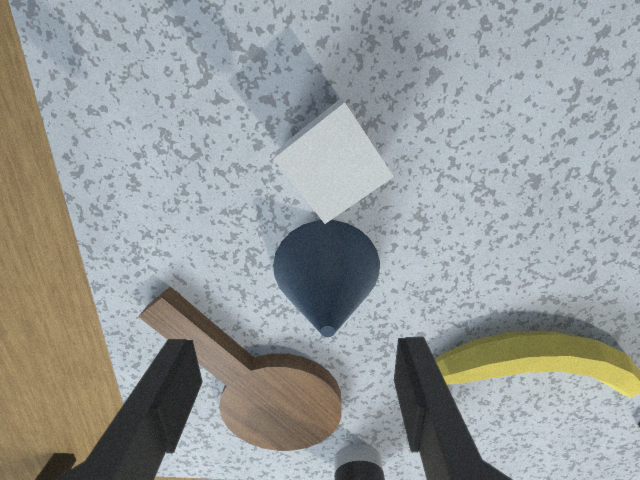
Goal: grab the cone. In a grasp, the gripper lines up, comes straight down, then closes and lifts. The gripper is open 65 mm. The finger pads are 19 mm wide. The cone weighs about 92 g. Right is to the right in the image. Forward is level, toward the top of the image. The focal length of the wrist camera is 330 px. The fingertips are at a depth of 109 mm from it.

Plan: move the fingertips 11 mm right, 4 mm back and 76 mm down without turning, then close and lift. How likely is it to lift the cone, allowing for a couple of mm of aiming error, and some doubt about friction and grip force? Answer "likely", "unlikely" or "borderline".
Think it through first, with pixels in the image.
Open fingertips: (267, 261) and (387, 259)
Their height above the table: 42 mm
Way in: clear.
Between the pads: nothing. They close 6 mm to the side of it.
Answer: unlikely

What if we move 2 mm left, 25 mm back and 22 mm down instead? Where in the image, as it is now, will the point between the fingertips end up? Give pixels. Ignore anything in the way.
(297, 366)

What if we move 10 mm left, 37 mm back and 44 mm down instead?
(284, 349)

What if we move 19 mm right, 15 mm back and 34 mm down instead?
(346, 328)
